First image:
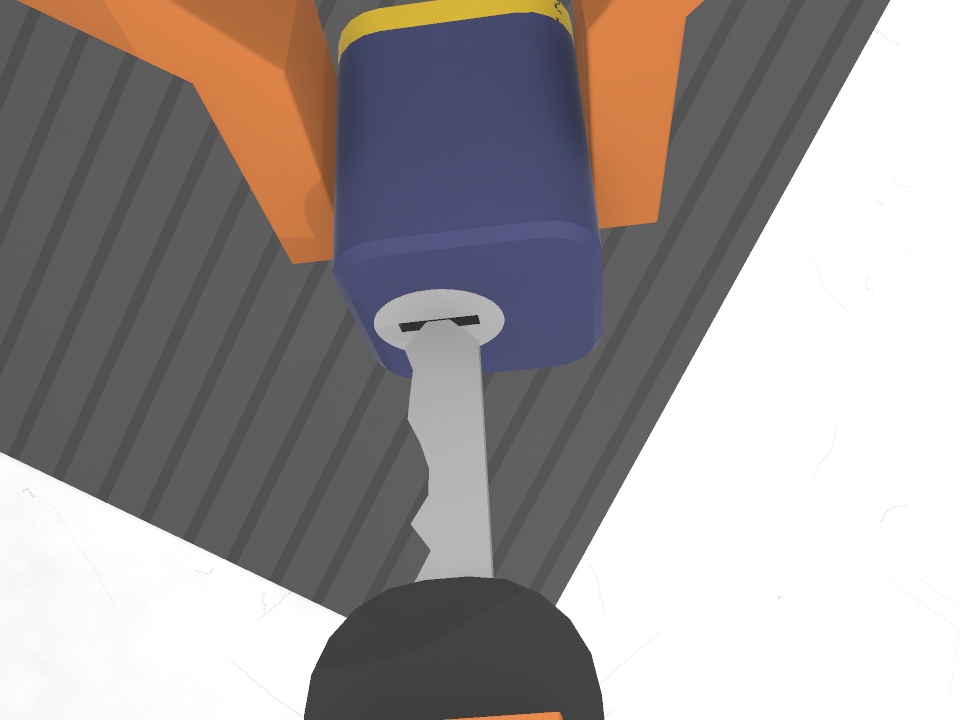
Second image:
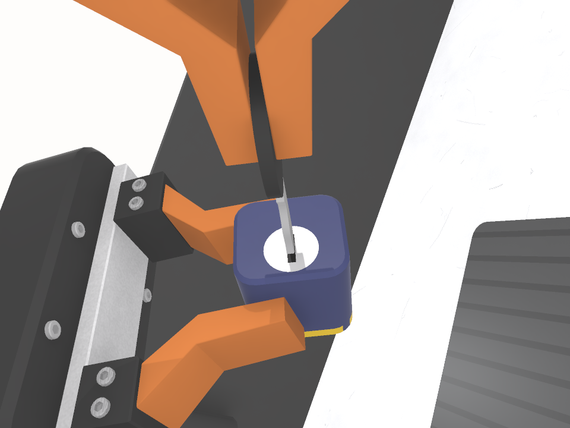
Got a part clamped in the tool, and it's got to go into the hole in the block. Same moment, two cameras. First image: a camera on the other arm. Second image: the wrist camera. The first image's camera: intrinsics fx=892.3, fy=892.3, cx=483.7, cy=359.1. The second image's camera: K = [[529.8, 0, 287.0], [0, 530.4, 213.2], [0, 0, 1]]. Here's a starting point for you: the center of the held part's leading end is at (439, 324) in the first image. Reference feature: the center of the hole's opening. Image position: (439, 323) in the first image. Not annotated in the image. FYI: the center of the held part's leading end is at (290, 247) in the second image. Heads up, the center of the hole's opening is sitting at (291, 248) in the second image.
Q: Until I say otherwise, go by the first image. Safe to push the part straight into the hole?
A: Yes. It's lined up and straight, so guide it straight in.
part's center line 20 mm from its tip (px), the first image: (445, 494)
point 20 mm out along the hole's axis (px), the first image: (445, 492)
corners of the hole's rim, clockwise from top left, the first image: (398, 323), (477, 314), (480, 323), (401, 332)
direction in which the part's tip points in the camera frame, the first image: [-0.05, -0.89, 0.45]
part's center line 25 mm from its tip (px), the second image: (278, 184)
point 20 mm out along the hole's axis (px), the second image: (281, 199)
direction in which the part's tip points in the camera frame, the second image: [0.12, 0.62, 0.77]
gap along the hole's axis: 0 mm
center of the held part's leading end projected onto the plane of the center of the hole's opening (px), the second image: (291, 248)
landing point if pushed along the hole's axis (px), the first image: (439, 323)
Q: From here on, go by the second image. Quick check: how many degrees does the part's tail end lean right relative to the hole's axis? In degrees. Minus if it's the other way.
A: 0.0
